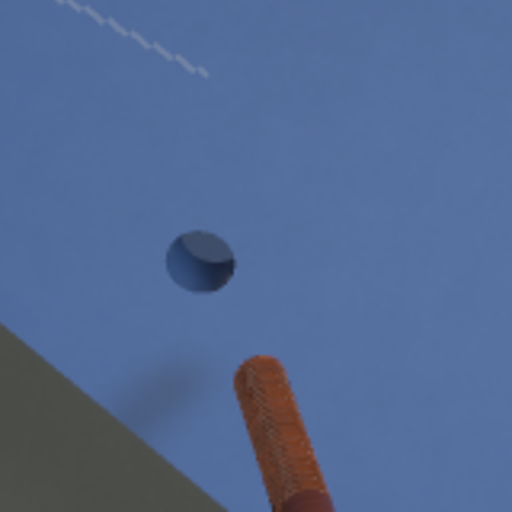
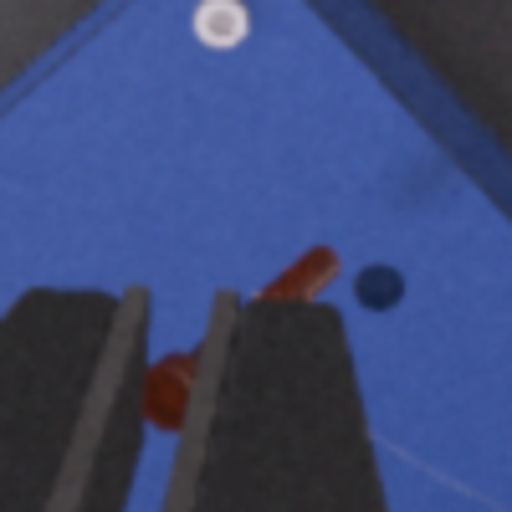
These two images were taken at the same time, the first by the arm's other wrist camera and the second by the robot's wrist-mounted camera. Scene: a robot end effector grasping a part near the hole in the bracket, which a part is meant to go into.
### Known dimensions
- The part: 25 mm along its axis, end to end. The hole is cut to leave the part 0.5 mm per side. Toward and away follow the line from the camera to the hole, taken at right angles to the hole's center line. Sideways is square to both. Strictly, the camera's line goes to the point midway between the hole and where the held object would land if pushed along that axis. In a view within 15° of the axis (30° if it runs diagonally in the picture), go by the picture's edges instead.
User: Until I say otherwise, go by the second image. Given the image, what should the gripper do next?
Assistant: Swing the part's back end 21.0° right, pivoting on its tip. Shift the part 4 mm right and 4 mm farther from the camera. Then push it straight in.
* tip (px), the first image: (259, 377)
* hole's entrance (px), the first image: (200, 262)
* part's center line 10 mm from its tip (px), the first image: (292, 477)
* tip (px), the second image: (323, 263)
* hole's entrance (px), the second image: (378, 287)
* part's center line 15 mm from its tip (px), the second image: (234, 340)
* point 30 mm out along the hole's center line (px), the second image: (370, 488)
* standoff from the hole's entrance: 5 mm
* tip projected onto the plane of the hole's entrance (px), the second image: (326, 234)
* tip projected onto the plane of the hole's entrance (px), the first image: (276, 326)
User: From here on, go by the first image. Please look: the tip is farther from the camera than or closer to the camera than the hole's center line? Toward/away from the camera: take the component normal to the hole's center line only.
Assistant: farther
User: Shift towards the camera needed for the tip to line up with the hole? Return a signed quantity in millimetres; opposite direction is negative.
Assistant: 2
